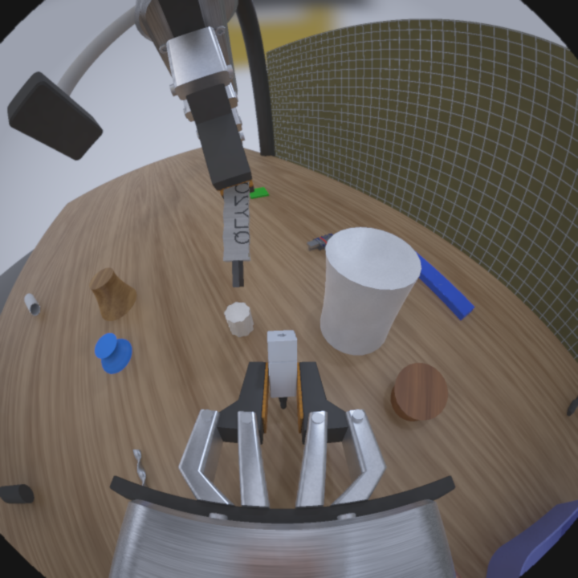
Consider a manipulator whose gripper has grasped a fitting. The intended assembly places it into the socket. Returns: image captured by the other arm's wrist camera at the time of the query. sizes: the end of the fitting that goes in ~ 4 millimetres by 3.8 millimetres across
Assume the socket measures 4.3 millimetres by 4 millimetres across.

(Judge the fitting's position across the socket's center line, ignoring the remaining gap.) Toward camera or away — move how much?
18 mm away from the camera.
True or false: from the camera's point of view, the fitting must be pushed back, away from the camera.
True
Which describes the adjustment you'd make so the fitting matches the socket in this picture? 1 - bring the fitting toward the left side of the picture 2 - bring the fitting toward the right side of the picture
2
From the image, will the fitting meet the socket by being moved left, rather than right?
No
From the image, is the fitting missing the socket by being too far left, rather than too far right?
Yes
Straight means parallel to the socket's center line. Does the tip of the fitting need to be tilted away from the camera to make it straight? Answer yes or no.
yes
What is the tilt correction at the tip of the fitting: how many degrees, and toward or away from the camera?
8° away from the camera
